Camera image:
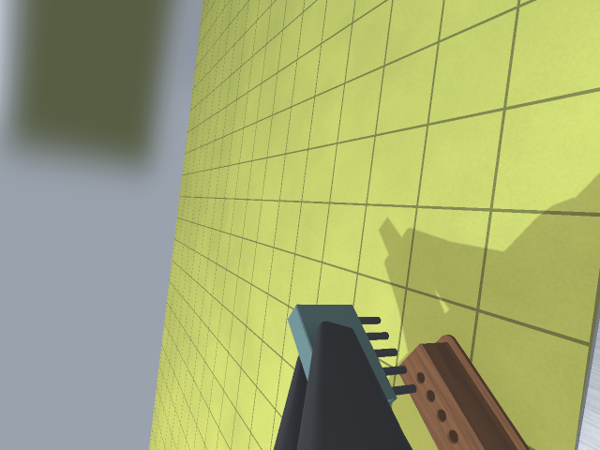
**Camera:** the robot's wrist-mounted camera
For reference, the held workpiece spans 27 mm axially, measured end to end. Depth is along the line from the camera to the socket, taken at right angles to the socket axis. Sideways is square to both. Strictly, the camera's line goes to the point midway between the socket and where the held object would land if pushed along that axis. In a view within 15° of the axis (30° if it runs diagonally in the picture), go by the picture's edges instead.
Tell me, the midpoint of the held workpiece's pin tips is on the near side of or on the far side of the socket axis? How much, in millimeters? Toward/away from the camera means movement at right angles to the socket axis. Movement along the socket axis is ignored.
4.5 mm to the far side
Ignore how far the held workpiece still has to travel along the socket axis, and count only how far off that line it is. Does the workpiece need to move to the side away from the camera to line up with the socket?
No
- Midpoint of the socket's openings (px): (440, 415)
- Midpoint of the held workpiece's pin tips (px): (395, 352)
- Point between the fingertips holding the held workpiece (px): (324, 342)
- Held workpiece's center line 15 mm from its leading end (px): (348, 355)
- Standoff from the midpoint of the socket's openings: 6.7 mm
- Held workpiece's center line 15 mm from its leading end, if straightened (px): (348, 355)
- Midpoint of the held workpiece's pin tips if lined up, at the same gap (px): (421, 418)
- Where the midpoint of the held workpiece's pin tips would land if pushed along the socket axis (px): (413, 350)
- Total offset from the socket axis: 16.6 mm
